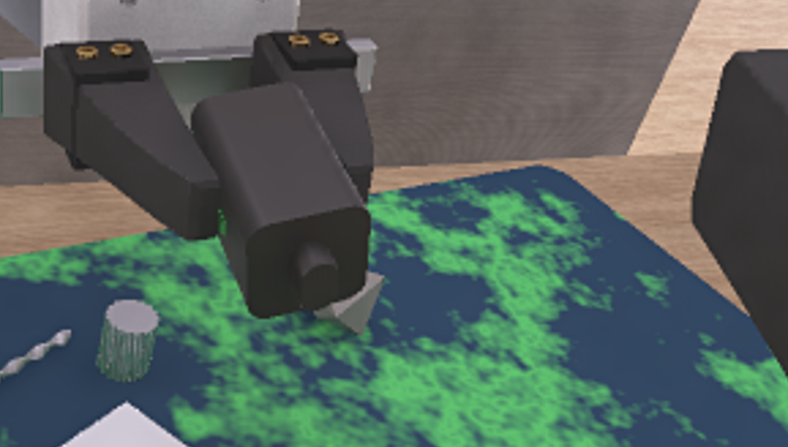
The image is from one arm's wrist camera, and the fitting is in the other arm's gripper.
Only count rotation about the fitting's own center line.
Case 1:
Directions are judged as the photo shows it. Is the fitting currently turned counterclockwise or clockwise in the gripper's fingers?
counterclockwise

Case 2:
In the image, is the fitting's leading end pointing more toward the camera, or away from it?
toward
